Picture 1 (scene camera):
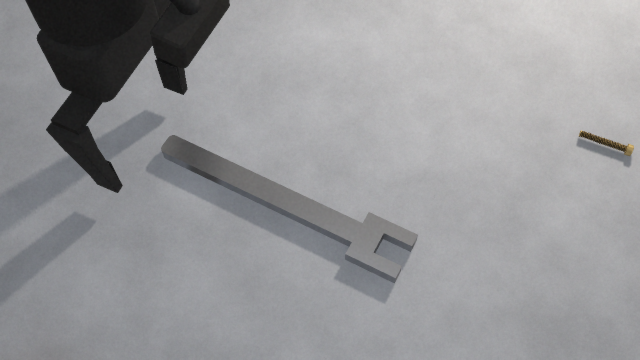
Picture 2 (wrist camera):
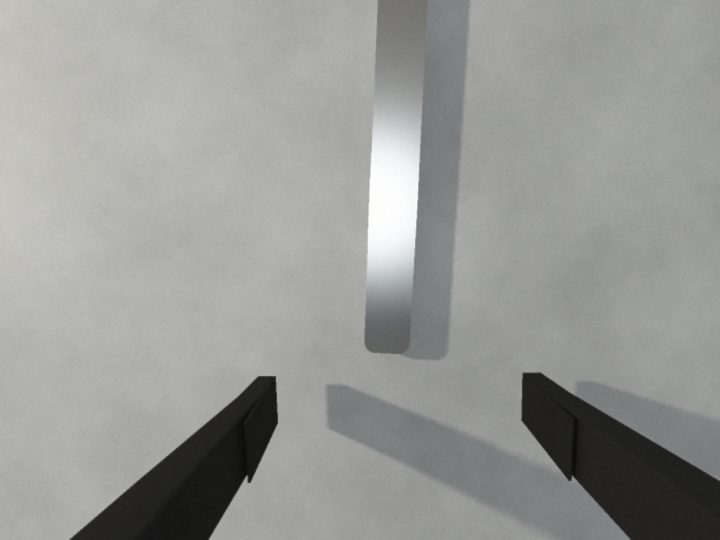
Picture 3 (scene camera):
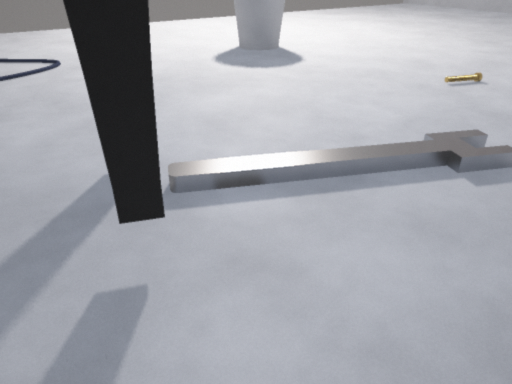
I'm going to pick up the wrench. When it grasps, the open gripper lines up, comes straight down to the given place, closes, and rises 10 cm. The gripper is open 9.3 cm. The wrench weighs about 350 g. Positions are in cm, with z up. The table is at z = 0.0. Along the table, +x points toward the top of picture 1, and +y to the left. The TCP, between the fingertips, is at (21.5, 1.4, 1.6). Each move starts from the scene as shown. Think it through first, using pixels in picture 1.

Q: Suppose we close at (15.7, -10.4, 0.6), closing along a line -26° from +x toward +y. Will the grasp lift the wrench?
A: Open fingertips: (262, 254) and (318, 157)
Their height above the table: 0.6 cm
Way in: clear.
The fingers overlap it by 0.4 cm from their tips.
Width at the pads: 1.7 cm
Once gripped, the pads press on it head-on.
Weight: about 350 g
Center of mass: (292, 204), 0.0 cm horizontally from the middle of where it's gripped
The pads can hold that.
Answer: Yes

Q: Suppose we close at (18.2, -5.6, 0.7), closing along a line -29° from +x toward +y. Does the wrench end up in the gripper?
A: Open fingertips: (198, 222) and (262, 132)
Their height above the table: 0.7 cm
Way in: clear.
The fingers overlap it by 0.3 cm from their tips.
Width at the pads: 1.7 cm
Once gripped, the pads press on it head-on.
Weight: about 350 g
Center of mass: (292, 204), 5.4 cm horizontally from the middle of where it's gripped
The pads can hold that.
Answer: Yes

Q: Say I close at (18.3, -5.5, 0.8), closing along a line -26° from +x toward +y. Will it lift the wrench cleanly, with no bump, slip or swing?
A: Open fingertips: (199, 222) and (258, 129)
Their height above the table: 0.8 cm
Way in: clear.
The fingers overlap it by 0.3 cm from their tips.
Width at the pads: 1.7 cm
Once gripped, the pads press on it head-on.
Weight: about 350 g
Center of mass: (292, 204), 5.5 cm horizontally from the middle of where it's gripped
The pads can hold that.
Answer: Yes

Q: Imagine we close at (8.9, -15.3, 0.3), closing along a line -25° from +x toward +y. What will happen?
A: Open fingertips: (332, 347) and (383, 236)
Their height above the table: 0.3 cm
Way in: a finger hits the wrench at (384, 232).
Answer: A finger hits the wrench on the way in.

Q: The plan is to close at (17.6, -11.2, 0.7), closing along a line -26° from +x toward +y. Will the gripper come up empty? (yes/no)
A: Open fingertips: (274, 231) and (329, 137)
Their height above the table: 0.7 cm
Way in: clear.
The fingers overlap it by 0.3 cm from their tips.
Width at the pads: 1.7 cm
Once gripped, the pads press on it head-on.
Weight: about 350 g
Center of mass: (292, 204), 0.1 cm horizontally from the middle of where it's gripped
The pads can hold that.
Answer: no

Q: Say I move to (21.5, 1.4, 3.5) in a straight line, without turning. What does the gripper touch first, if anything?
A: Path of the gripper's tip: (144, 134) to (138, 122)
Height above the table: 1.6 cm to 3.5 cm
Nothing is in the way.
Answer: Nothing

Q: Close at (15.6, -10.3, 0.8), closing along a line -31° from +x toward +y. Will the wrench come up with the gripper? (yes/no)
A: Open fingertips: (257, 253) and (321, 159)
Their height above the table: 0.8 cm
Way in: clear.
The fingers overlap it by 0.3 cm from their tips.
Width at the pads: 1.7 cm
Once gripped, the pads press on it head-on.
Weight: about 350 g
Center of mass: (292, 204), 0.1 cm horizontally from the middle of where it's gripped
The pads can hold that.
Answer: yes

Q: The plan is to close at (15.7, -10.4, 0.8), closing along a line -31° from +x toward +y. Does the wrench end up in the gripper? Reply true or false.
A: Open fingertips: (259, 252) and (322, 158)
Their height above the table: 0.8 cm
Way in: clear.
The fingers overlap it by 0.3 cm from their tips.
Width at the pads: 1.7 cm
Once gripped, the pads press on it head-on.
Weight: about 350 g
Center of mass: (292, 204), 0.0 cm horizontally from the middle of where it's gripped
The pads can hold that.
Answer: true
